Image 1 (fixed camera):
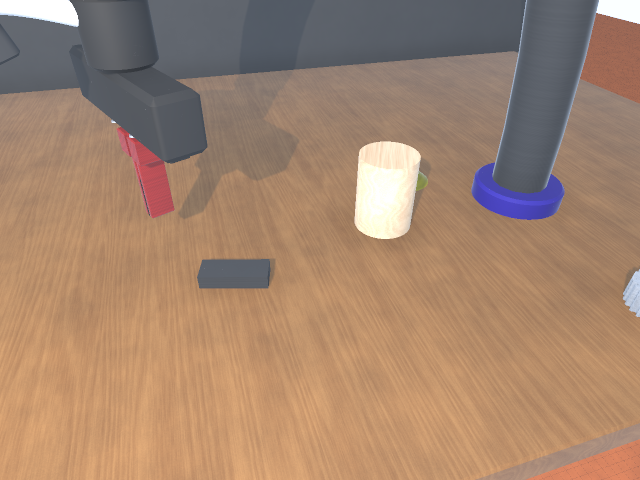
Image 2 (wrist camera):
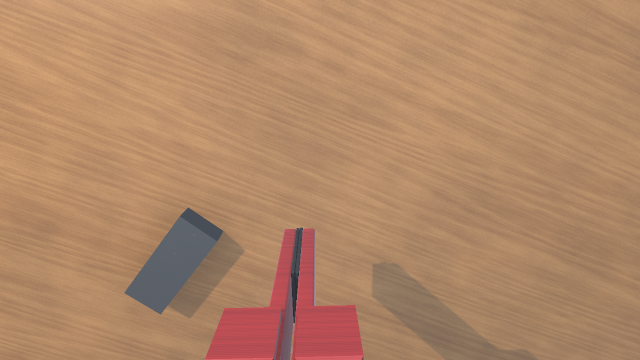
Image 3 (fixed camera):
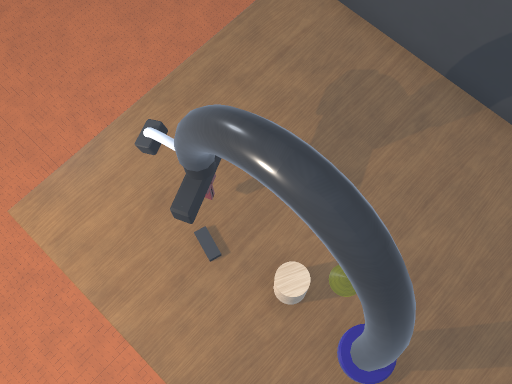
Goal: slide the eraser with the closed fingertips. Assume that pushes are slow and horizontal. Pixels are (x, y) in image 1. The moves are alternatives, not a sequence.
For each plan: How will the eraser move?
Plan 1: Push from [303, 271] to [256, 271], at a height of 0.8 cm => It slides along with almost no turn.
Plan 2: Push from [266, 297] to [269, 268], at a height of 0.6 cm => It slides, and turns counterclockwise by about 35° (seen from above).
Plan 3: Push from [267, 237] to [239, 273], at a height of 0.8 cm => It slides, and turns clockwise by about 30° (seen from above).
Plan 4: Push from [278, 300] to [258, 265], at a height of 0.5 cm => It slides, and turns counterclockwise by about 35° (seen from above).
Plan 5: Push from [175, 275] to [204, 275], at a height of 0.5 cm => It slides along with almost no turn.
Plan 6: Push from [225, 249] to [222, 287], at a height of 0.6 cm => It slides, and turns counterclockwise by about 55° (seen from above).
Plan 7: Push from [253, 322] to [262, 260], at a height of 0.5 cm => It slides, and turns counterclockwise by about 55° (seen from above).
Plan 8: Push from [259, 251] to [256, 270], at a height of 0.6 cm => It slides, and turns clockwise by about 30° (seen from above).
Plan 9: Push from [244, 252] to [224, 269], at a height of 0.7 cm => It slides, and turns counterclockwise by about 30° (seen from above).
